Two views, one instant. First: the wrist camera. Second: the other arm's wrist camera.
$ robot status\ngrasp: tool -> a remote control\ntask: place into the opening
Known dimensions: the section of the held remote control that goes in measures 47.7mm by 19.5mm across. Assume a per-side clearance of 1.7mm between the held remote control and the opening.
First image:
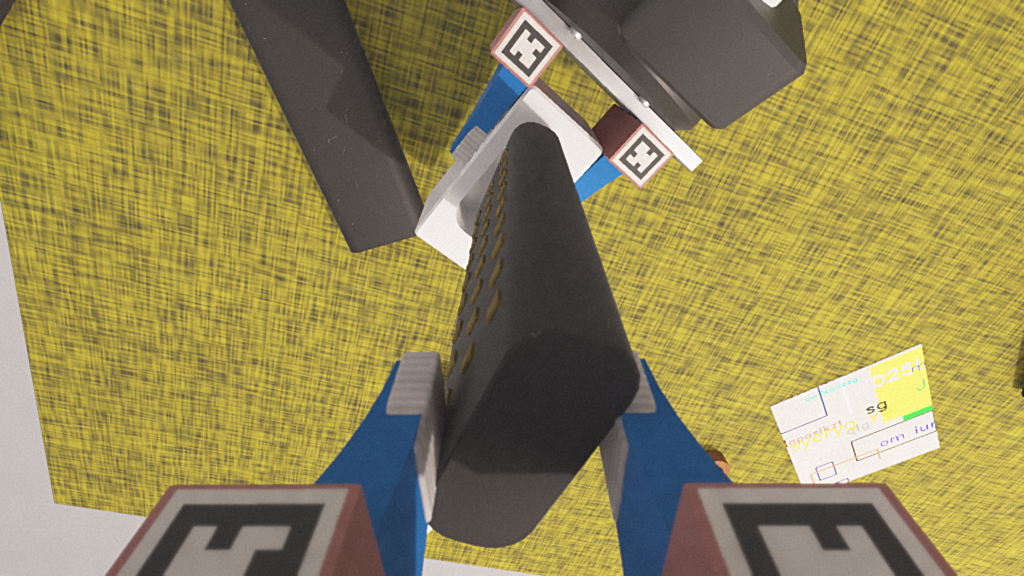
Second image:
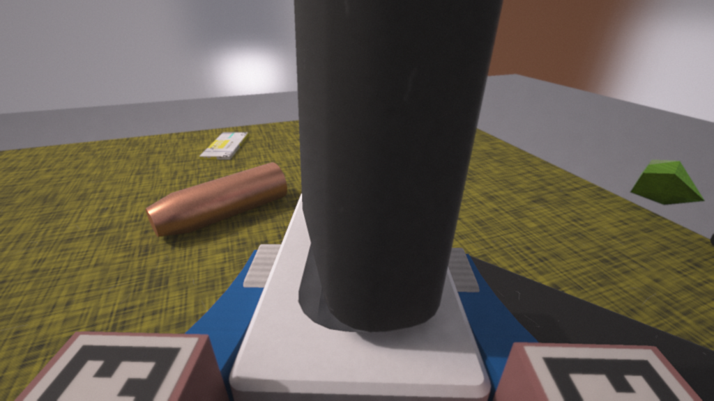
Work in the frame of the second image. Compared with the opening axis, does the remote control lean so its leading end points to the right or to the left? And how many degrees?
2° left
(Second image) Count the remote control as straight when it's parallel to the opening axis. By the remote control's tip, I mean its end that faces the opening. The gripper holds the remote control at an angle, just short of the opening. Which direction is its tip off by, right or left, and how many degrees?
Left, 2 degrees
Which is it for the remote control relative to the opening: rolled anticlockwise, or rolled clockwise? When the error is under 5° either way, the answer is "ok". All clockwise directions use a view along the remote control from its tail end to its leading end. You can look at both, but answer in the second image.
Anticlockwise
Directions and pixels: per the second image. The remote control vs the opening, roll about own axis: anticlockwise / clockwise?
Anticlockwise
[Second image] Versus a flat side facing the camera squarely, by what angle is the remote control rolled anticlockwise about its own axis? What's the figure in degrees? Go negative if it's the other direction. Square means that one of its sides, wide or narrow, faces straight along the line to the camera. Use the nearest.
17
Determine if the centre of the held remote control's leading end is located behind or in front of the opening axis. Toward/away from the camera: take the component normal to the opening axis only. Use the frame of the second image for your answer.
In front
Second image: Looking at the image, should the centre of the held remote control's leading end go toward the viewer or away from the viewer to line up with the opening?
Away
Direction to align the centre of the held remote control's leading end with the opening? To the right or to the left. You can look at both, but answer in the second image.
Right
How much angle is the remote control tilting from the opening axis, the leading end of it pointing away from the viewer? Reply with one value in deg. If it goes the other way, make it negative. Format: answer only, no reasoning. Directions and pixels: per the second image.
1
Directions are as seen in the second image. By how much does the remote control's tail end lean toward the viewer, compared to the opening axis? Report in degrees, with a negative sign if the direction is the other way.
1
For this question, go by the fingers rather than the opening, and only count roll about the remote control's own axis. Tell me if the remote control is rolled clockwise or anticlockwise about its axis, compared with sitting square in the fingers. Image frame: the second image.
Clockwise
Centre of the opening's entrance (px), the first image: (507, 189)
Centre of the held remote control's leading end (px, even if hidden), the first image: (517, 184)
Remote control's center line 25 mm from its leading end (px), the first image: (517, 207)
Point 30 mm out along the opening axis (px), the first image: (507, 221)
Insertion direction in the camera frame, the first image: [0.00, -0.54, 0.84]
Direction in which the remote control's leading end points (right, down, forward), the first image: [0.02, -0.51, 0.86]
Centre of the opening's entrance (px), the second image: (360, 244)
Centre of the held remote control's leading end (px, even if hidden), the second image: (358, 243)
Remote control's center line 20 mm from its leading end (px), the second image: (362, 151)
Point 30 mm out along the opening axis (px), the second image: (363, 108)
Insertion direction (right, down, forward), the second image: [0.00, 0.89, 0.45]
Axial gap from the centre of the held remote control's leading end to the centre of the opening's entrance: 3.3 mm
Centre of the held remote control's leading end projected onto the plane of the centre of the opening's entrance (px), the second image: (357, 256)
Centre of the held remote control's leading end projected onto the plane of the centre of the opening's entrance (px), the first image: (516, 181)
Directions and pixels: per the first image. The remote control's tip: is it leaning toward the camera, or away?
away
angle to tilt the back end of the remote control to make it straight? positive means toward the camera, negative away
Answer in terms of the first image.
-2°
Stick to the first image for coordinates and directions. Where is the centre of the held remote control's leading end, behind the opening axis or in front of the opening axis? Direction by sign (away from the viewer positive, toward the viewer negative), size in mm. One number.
-3.2
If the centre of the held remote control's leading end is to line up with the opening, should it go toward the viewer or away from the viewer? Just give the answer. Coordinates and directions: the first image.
Away
